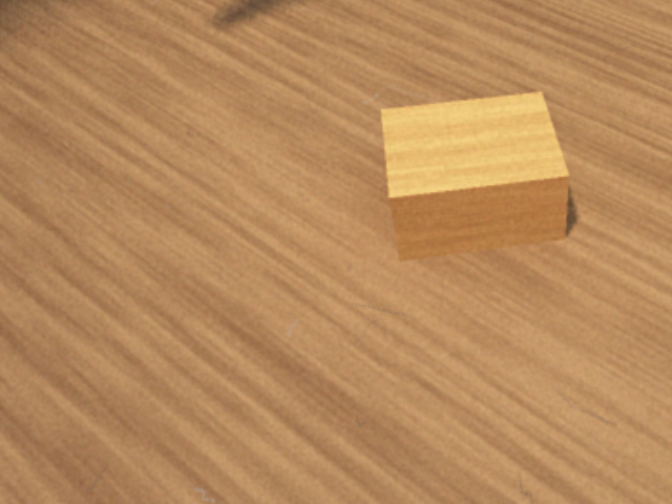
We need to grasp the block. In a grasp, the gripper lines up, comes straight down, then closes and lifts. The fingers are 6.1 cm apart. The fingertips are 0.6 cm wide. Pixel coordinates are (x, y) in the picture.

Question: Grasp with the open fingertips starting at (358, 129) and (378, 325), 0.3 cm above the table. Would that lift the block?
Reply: No.
